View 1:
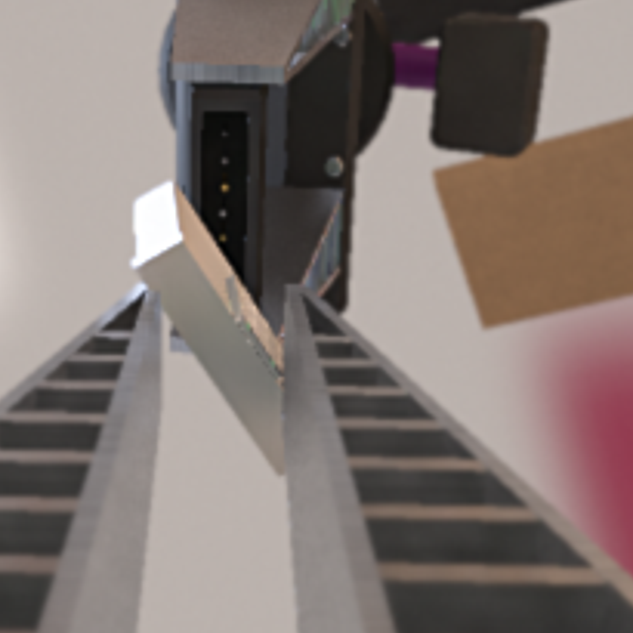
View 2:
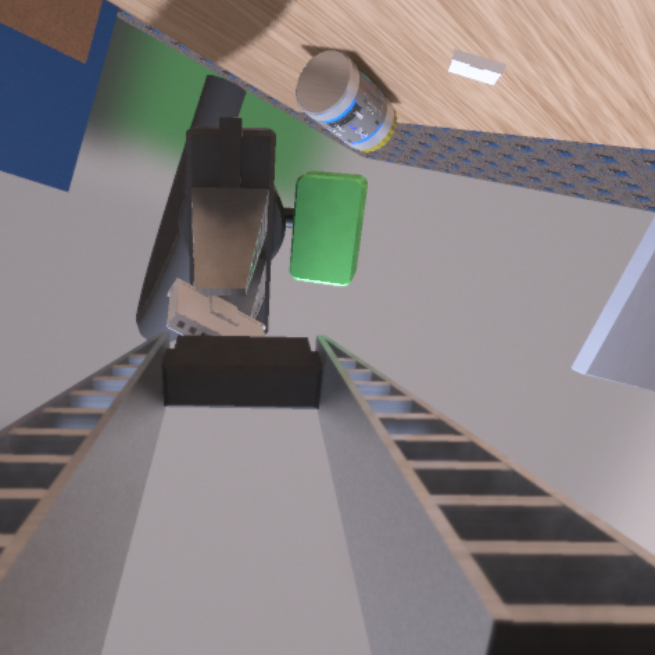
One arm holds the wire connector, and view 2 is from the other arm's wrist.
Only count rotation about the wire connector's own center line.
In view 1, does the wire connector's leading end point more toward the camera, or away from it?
Away
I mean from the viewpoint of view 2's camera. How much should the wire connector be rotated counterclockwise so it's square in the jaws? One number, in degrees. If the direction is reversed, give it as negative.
31
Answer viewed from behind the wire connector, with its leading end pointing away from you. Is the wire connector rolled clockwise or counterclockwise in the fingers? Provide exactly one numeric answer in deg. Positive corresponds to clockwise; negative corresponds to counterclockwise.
-31
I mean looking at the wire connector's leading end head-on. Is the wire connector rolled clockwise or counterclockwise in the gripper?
Clockwise
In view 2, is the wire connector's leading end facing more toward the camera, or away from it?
Toward
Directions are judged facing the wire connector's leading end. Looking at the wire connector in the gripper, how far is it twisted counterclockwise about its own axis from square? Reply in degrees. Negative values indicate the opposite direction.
-31
